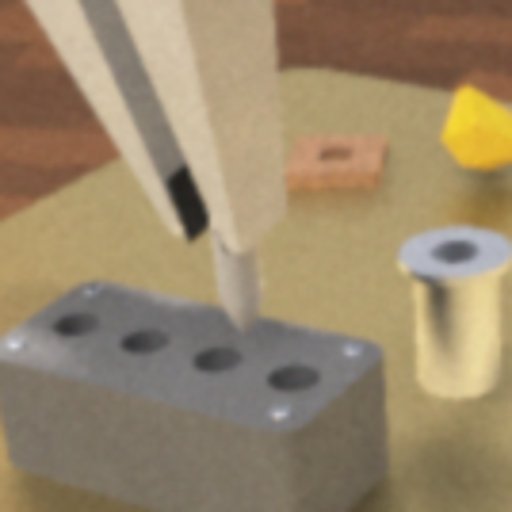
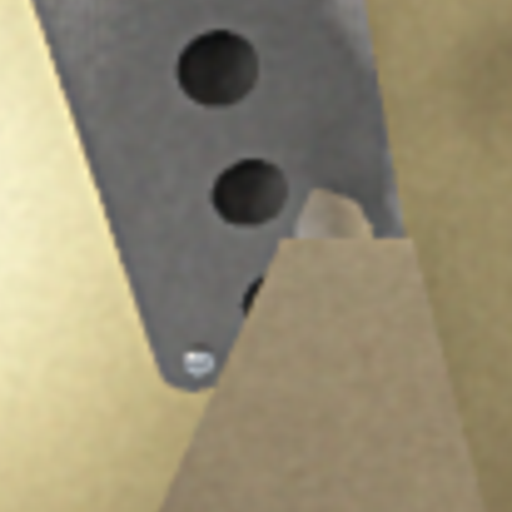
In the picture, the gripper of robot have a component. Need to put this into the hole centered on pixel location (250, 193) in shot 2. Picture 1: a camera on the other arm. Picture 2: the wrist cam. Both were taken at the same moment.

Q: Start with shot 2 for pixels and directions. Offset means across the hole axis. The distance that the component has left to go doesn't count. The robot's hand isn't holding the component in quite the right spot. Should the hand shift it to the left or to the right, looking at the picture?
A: It should shift it to the left.
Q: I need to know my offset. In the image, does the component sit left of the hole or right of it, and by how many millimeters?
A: Right of it, 7.7 mm
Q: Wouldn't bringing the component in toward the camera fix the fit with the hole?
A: Yes
